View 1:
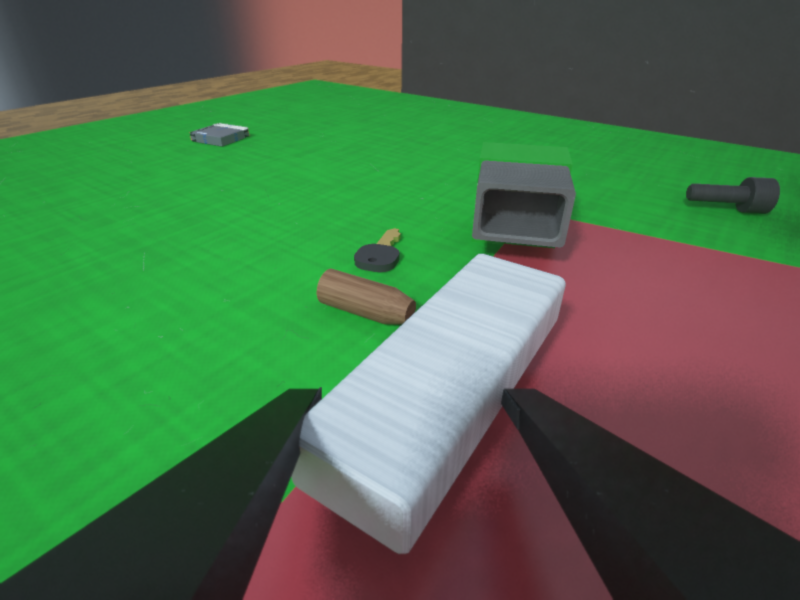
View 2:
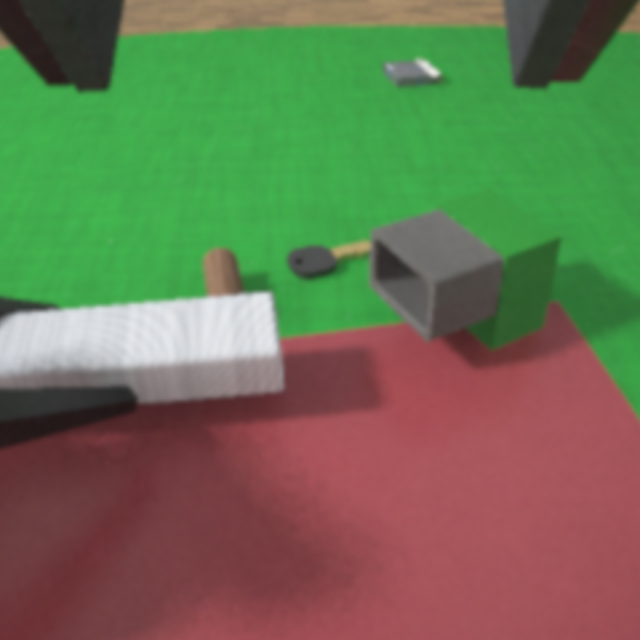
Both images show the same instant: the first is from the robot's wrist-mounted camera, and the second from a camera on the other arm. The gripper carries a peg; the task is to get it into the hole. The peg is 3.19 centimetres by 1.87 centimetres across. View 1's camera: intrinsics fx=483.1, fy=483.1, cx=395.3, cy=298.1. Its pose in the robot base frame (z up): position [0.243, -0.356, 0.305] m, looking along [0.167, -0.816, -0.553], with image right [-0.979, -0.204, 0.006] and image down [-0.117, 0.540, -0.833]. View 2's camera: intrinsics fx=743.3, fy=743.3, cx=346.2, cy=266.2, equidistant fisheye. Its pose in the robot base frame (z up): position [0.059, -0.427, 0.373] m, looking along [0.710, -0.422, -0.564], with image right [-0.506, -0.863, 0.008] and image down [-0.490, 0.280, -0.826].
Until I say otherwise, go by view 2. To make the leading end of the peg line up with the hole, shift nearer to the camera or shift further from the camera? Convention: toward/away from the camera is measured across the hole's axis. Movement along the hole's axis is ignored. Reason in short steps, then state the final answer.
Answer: View 2: tip at (278, 340), hole at (399, 284)
View 1: tip at (516, 286), hole at (521, 215)
Let g be the gap along the axis, d the offset away from view 2's camera, and s the offset downward in view 2
s ≈ 4.2 mm
In view 2 it looks 43.3 mm out along the axis: 0.88 g + 0.47 d = 43.3
In view 1 it looks -2.1 mm across the axis (right is positive): -0.84 d + 0.54 s = -2.1
Solving: g = 46.4 mm, d = 5.2 mm
Answer: Nearer

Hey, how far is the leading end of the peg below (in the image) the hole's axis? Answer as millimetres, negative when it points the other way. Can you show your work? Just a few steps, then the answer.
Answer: Tip at (278, 340), hole at (399, 284)
Gap along the axis ≈ 46.4 mm
Pushed straight in, it lands at (396, 298)
Its miss has a component of 12.0 px toward the bottom of the picture
Scale that way ≈ 2.86 px/mm
Offset = 12.0 / 2.86 = 4.2 mm
Answer: 4.2

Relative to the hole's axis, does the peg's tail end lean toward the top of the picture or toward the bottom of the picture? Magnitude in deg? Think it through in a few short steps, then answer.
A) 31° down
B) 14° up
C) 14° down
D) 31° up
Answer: Tip at (278, 340)
50 mm back along its center line: (127, 353)
If it were straight, that would be at (134, 390)
The difference has a component of 37.9 px toward the top of the picture
At about 3.14 px/mm, that's 37.9 / 3.14 = 12.1 mm
Its tail end leans asin(12.1 / 50) = 14° that way, so its tip points toward the bottom of the picture
Answer: B

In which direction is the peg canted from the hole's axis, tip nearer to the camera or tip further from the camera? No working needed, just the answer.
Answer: Nearer
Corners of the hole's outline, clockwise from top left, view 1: (484, 190), (567, 196), (557, 240), (479, 233)
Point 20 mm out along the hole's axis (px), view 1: (521, 236)
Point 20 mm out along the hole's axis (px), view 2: (349, 302)
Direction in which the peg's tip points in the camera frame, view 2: [0.99, -0.08, 0.13]
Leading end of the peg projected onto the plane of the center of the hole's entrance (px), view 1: (516, 229)

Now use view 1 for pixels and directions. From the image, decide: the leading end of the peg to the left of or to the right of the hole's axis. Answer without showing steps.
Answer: Left
